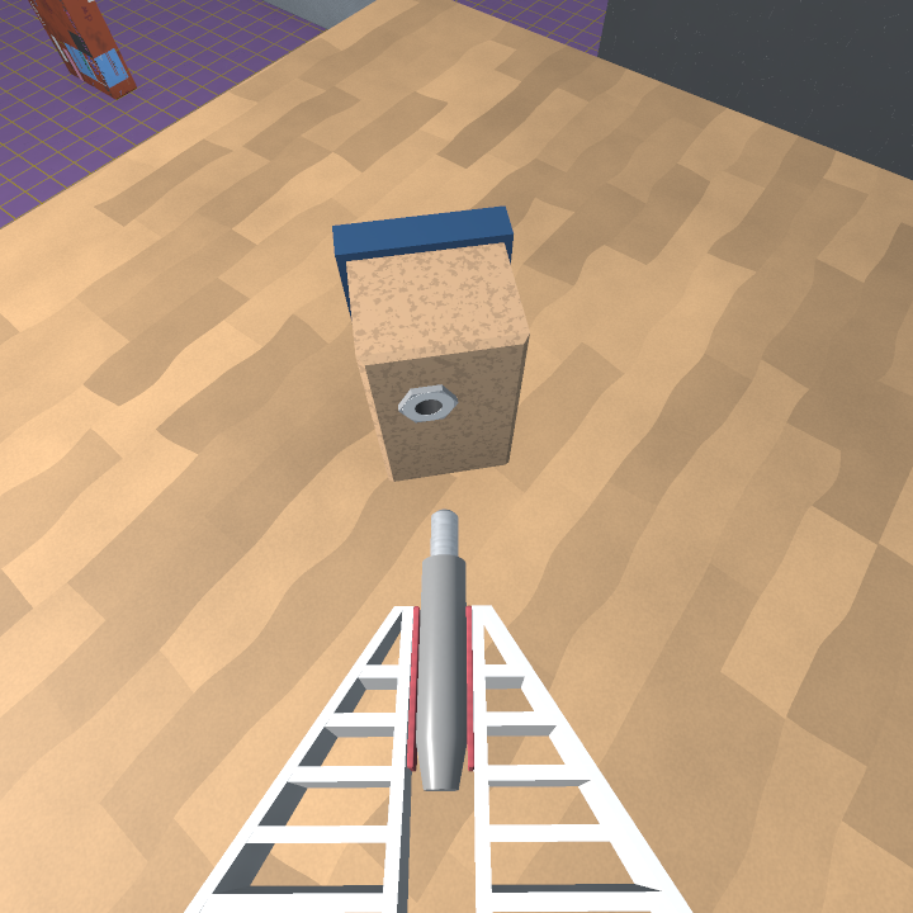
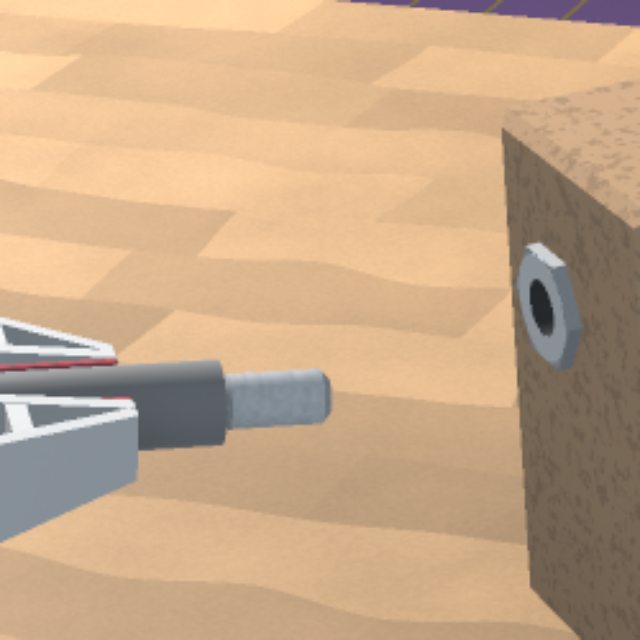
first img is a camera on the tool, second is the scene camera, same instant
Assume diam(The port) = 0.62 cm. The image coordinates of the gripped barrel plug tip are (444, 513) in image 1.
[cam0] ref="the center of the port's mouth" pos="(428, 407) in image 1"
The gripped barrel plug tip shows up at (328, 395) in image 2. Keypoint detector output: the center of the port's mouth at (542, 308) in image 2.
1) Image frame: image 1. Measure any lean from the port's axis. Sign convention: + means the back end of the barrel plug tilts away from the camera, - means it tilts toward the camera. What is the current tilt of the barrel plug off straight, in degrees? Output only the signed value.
-7
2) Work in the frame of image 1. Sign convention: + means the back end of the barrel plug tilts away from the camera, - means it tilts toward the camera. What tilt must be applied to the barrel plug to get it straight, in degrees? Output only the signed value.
+7
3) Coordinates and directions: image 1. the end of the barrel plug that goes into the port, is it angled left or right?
right
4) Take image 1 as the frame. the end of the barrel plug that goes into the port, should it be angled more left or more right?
left
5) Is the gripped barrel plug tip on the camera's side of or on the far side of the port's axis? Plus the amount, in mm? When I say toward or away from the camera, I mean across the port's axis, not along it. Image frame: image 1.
far side, 4.0 mm
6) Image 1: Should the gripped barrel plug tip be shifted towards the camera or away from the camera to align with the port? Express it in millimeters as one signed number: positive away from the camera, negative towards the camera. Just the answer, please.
-4.0
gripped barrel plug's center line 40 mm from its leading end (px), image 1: (441, 726)
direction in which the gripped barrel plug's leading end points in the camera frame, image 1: [0.00, -0.82, 0.57]
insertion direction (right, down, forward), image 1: [-0.17, -0.87, 0.46]
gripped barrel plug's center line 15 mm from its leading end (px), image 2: (179, 404)
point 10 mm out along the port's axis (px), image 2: (452, 329)
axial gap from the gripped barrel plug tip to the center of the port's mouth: 23.7 mm
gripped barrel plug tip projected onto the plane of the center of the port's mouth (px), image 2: (543, 343)
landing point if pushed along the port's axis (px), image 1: (428, 416)
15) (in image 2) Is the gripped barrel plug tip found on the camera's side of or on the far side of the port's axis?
far side
